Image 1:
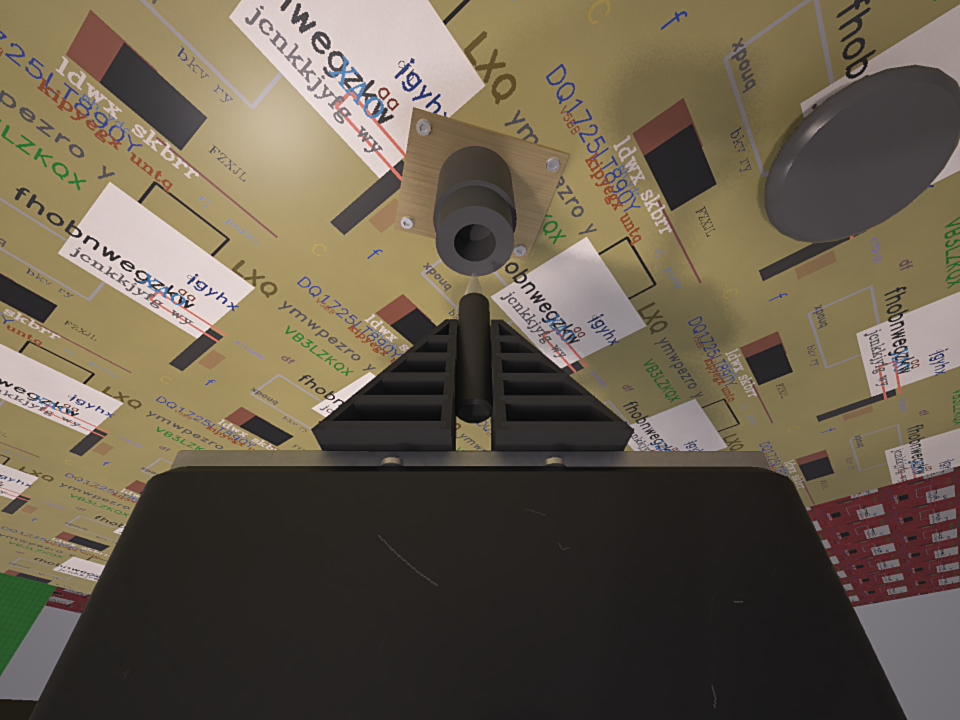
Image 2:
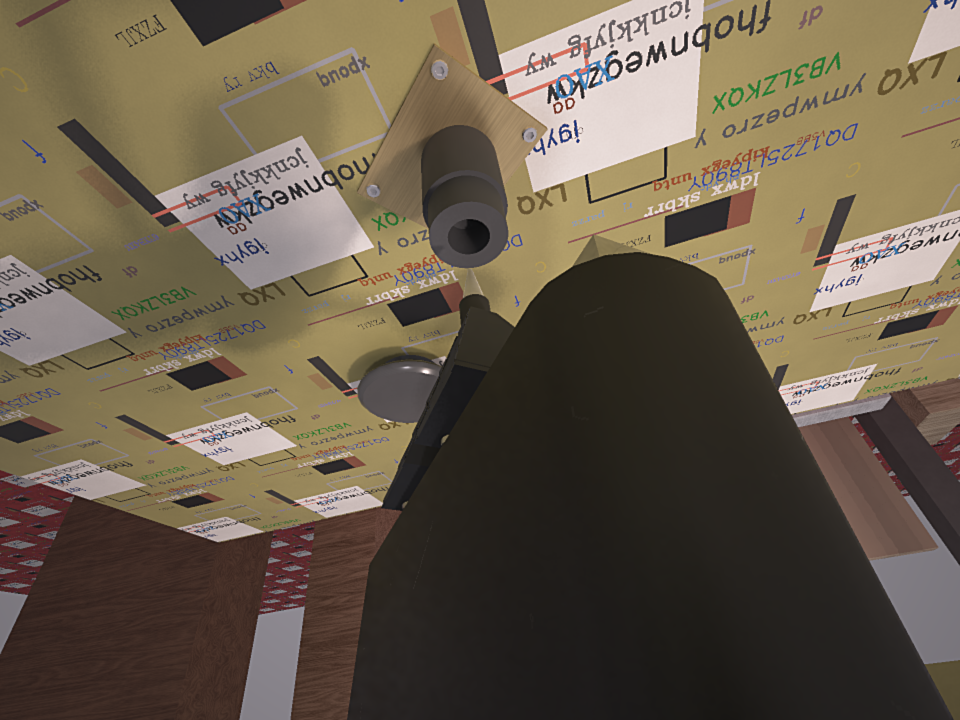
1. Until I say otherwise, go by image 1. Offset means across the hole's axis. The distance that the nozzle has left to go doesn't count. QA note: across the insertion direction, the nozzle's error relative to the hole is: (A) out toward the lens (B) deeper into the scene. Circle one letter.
B
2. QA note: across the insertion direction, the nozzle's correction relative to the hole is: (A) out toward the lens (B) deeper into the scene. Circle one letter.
A
